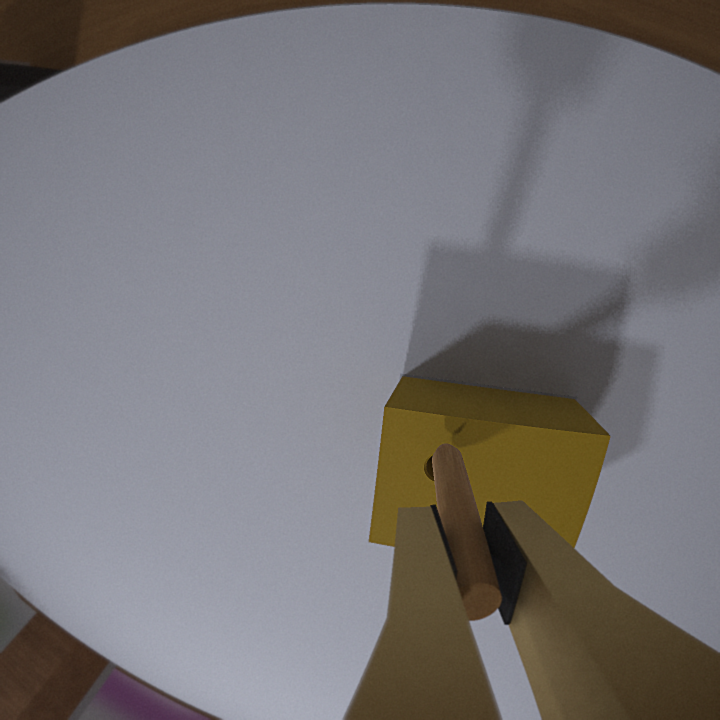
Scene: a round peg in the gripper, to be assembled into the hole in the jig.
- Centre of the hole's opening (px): (440, 467)
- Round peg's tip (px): (445, 452)
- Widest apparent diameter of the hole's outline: 29 px
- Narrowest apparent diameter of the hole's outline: 26 px
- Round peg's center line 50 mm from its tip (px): (463, 542)
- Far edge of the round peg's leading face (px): (444, 461)
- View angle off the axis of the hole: 25°
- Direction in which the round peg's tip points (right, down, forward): [0.12, -0.17, 0.98]
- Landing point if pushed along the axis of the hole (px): (446, 446)

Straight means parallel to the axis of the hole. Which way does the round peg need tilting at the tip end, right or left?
Right

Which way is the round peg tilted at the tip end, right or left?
Left

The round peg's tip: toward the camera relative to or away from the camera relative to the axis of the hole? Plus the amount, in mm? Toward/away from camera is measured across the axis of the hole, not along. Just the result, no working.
Toward, 8 mm

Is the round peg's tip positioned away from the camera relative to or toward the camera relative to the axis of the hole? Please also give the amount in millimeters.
Toward, 8 mm

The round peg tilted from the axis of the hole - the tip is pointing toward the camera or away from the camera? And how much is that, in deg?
Away, 1°
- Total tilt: 6°
